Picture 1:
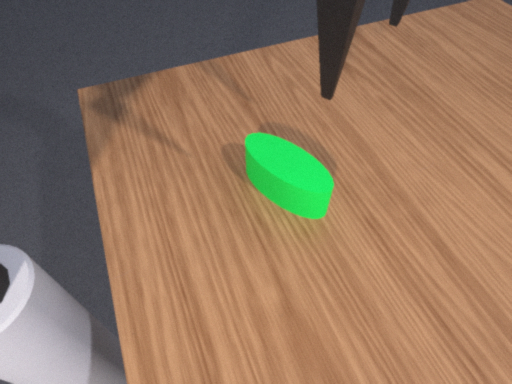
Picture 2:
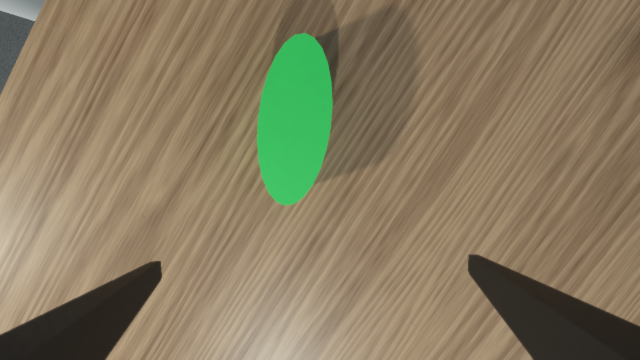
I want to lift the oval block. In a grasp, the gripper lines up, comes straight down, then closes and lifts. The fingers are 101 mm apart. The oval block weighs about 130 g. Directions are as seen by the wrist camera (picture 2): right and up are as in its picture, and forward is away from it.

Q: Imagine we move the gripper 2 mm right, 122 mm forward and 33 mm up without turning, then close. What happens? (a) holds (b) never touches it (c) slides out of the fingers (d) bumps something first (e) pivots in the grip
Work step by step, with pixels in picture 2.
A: Open fingertips: [241, 174] and [400, 171]
Their height above the table: 30 mm
Way in: clear.
The fingers overlap it by 11 mm from their tips.
Width at the pads: 32 mm
Once gripped, the pads press on it about 20° from head-on.
Weight: about 130 g
Center of mass: [295, 121], 33 mm horizontally from the middle of where it's gripped
The pads can hold that.
Answer: a

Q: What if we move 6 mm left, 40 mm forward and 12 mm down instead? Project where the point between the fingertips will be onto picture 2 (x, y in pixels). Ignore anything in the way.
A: [303, 274]

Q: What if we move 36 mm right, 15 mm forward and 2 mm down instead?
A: [412, 262]

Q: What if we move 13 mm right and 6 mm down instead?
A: [355, 283]

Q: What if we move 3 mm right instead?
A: [323, 265]

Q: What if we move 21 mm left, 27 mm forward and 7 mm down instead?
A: [264, 268]

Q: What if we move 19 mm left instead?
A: [257, 265]
